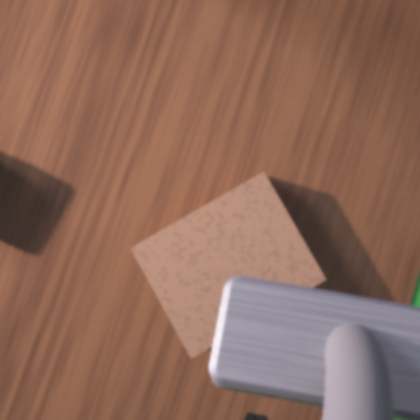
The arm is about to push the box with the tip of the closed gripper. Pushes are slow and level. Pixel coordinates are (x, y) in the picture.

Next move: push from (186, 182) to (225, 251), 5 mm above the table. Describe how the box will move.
It slides along with almost no turn.
